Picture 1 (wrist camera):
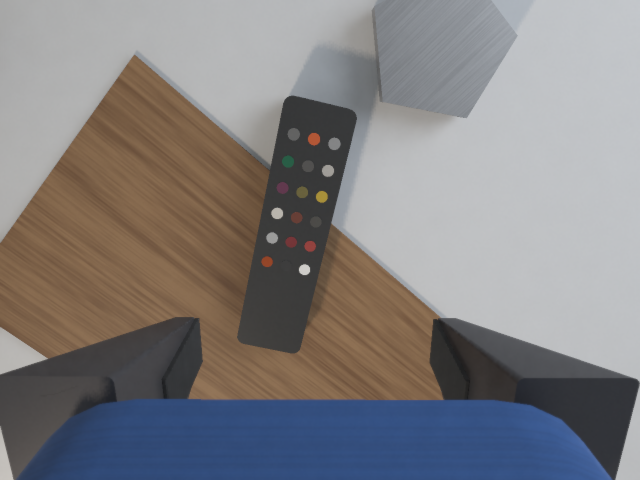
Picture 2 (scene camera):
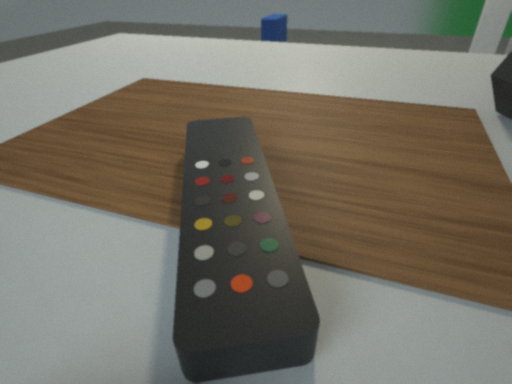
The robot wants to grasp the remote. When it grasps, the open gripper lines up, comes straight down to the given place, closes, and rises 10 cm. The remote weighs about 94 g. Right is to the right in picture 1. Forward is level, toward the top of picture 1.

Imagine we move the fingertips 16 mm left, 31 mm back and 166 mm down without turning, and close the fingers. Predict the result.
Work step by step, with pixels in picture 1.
Open fingertips: [243, 249] and [340, 250]
Their height above the table: 10 mm
Way in: clear.
The fingers overlap it by 8 mm from their tips.
Width at the pads: 46 mm
Once gripped, the pads press on it about 10° from head-on.
Weight: about 94 g
Center of mass: [293, 232], 12 mm horizontally from the middle of where it's gripped
The pads can hold that.
Answer: It's held firmly, and lifts cleanly.

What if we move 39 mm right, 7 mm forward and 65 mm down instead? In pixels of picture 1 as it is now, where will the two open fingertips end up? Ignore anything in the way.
[336, 242] and [490, 243]
